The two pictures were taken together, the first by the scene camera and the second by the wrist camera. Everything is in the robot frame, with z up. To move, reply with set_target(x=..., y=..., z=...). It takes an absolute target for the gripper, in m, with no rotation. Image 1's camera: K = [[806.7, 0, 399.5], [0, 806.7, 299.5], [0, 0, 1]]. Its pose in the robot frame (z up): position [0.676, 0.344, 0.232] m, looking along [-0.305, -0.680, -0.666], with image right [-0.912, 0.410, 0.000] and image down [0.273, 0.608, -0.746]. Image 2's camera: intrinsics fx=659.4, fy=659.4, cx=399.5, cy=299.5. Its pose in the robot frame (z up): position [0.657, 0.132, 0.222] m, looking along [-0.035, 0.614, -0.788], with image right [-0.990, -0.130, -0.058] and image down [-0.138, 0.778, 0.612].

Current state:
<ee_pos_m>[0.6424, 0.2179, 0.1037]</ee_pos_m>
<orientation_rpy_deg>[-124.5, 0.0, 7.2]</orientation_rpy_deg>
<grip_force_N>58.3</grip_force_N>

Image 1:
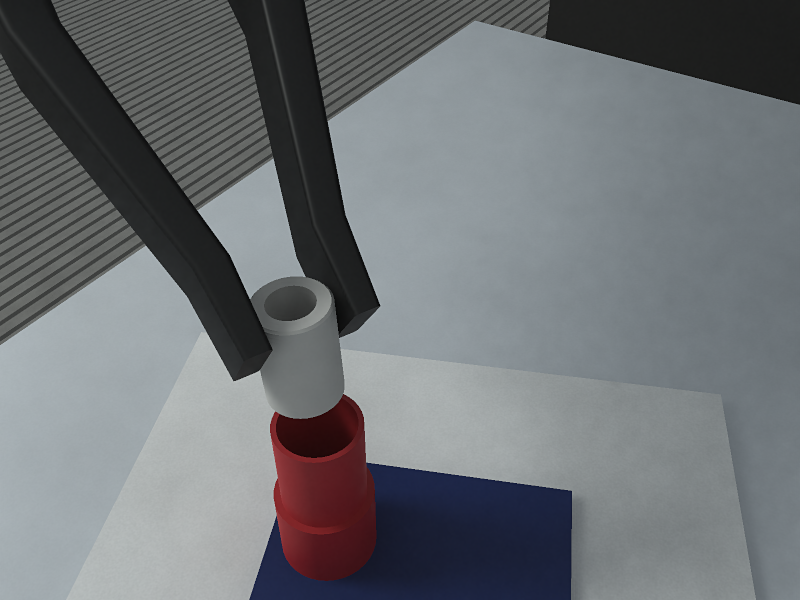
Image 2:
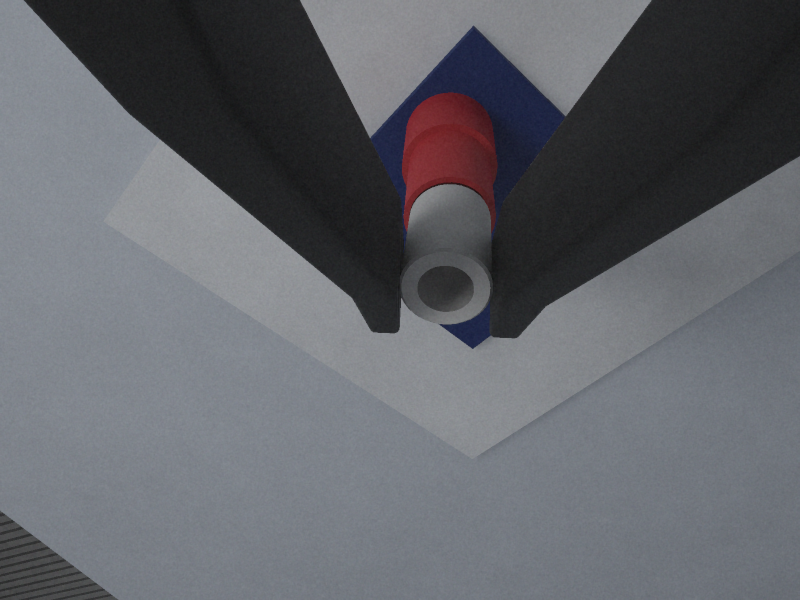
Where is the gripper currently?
[0.6424, 0.2179, 0.1037]
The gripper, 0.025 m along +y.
set_target(x=0.6424, y=0.2429, z=0.1037)
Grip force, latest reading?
58.3 N
